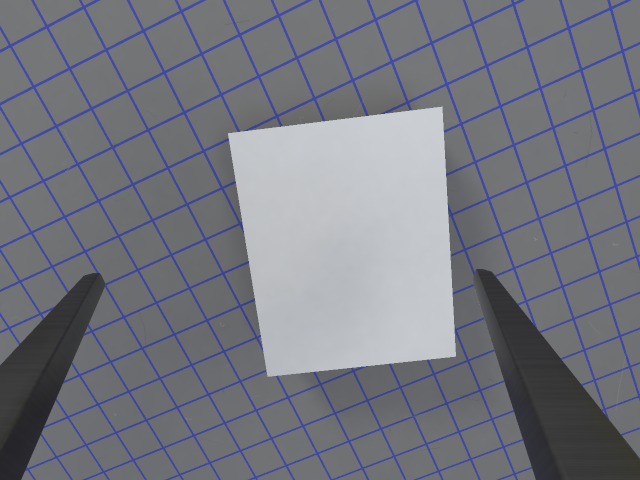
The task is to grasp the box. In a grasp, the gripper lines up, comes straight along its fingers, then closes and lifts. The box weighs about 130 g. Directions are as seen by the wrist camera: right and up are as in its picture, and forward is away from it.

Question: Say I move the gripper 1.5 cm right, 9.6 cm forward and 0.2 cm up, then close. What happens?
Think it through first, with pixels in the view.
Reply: Open fingertips: (226, 257) and (436, 255)
Their height above the table: 3.0 cm
Way in: a finger hits the box at (445, 280).
Answer: A finger hits the box on the way in.
